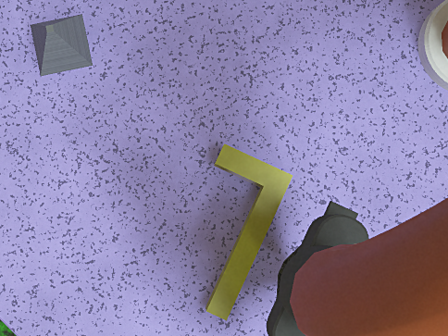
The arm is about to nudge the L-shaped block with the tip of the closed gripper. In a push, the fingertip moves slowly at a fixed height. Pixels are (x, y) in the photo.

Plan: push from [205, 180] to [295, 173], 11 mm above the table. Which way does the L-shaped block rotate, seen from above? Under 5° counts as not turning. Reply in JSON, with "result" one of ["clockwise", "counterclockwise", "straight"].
{"result": "clockwise"}

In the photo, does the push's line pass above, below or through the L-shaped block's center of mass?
Above it
